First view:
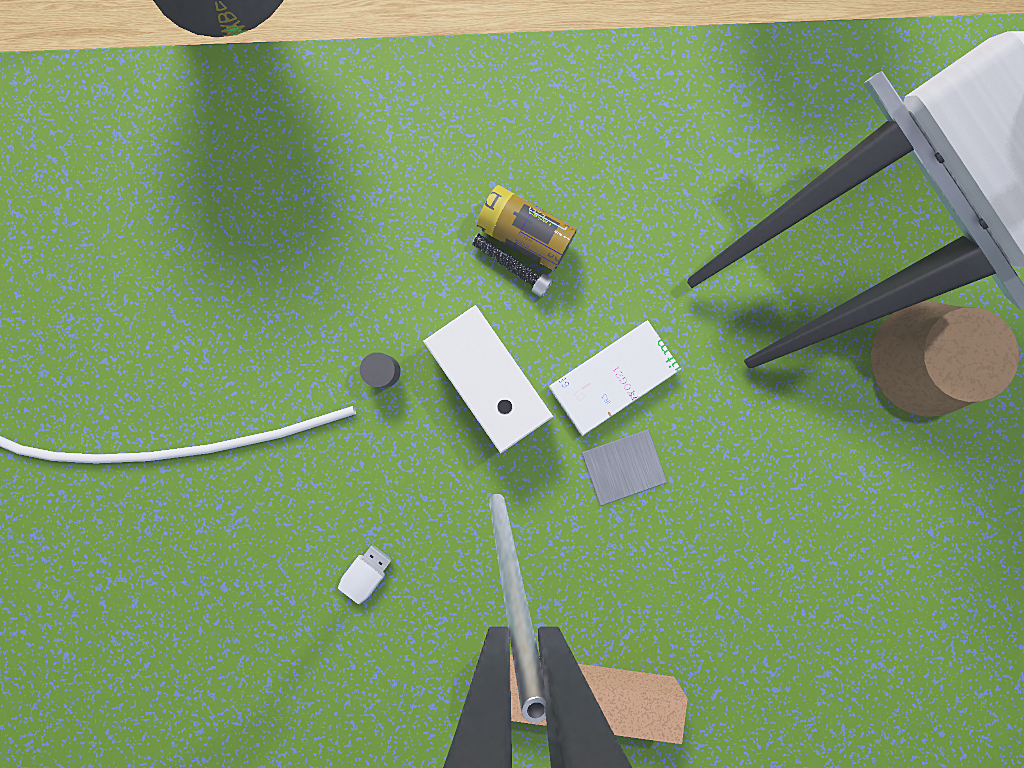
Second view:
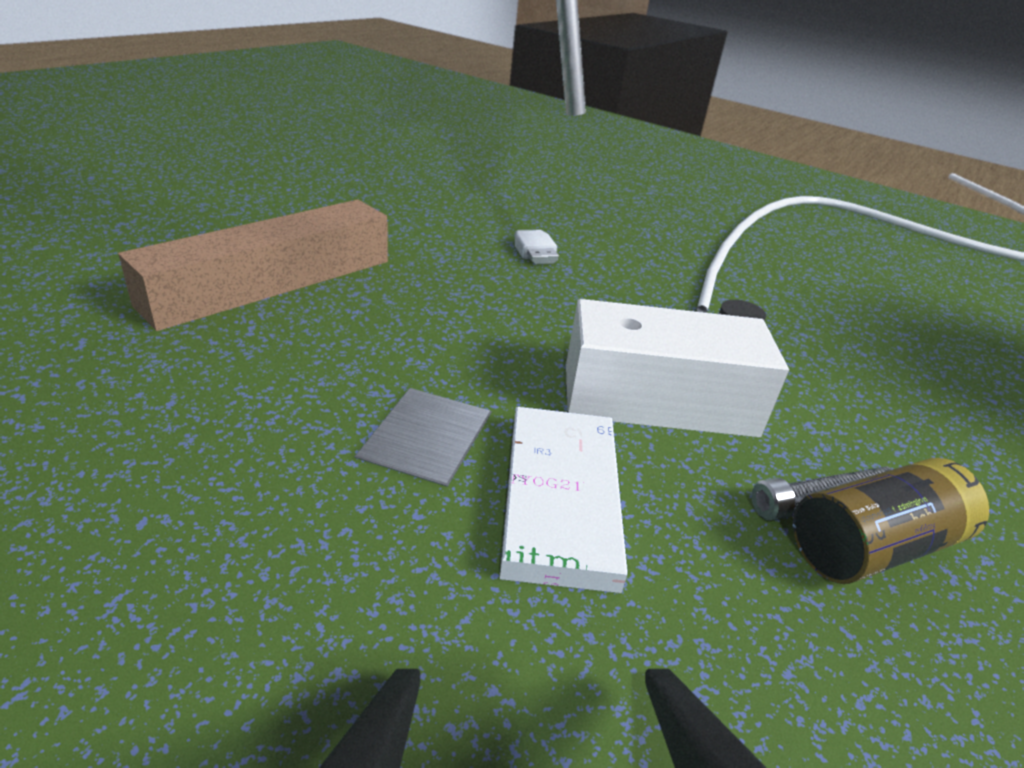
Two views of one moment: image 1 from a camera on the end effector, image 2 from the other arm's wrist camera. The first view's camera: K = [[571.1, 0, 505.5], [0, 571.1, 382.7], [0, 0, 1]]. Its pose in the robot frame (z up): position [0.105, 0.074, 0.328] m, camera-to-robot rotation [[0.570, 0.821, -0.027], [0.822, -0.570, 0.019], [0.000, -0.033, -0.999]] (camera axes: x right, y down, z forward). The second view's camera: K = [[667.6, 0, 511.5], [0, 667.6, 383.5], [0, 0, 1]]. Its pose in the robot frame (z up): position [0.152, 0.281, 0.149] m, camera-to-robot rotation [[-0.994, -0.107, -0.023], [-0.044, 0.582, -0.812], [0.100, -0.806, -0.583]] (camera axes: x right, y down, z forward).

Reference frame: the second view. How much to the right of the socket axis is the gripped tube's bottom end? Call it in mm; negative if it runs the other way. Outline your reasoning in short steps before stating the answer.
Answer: Tip at [575, 113], socket at [630, 324]
Gap along the axis ≈ 63.5 mm
Pushed straight in, it lands at [550, 284]
Its miss has a component of 86.4 px to the left
Scale that way ≈ 2.69 px/mm
Offset = 86.4 / 2.69 = 32.1 mm
=> -32.1
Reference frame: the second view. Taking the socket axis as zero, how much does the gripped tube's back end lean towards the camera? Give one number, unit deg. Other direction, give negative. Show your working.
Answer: If it were straight, the gripped tube would be seen about 77° from end-on
It's seen about 79° from end-on
Its back end leans 79 - 77 = 2° further from the camera, so its tip points nearer to the camera
=> -2
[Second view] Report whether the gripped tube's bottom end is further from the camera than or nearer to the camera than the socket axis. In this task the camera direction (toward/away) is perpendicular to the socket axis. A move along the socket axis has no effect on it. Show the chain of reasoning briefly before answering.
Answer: Tip at [575, 113], socket at [630, 324]
Gap along the axis ≈ 63.5 mm
Pushed straight in, it lands at [550, 284]
Its miss has a component of 24.9 px further from the camera
Scale that way ≈ 1.27 px/mm
Offset = 24.9 / 1.27 = 19.6 mm
=> further
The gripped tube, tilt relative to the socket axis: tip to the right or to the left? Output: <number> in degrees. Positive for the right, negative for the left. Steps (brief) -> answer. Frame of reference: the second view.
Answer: Tip at [575, 113]
20 mm back along its center line: [570, 46]
If it were straight, that would be at [585, 47]
The difference has a component of 15.3 px to the left
At about 3.16 px/mm, that's 15.3 / 3.16 = 4.8 mm
Its back end leans asin(4.8 / 20) = 14° that way, so its tip points to the right
=> 14
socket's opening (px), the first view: [504, 407]
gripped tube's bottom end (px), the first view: [496, 501]
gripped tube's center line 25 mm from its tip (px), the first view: [501, 528]
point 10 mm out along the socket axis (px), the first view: [504, 407]
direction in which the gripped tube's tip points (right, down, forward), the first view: [-0.09, -0.19, 0.98]
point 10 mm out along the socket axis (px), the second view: [636, 299]
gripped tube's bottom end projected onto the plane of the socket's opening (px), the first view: [498, 479]
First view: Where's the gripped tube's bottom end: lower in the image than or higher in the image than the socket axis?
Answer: lower
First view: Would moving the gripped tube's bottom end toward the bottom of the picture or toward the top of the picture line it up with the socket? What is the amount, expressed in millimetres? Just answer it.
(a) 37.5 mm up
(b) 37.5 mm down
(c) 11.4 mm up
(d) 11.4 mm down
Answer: a
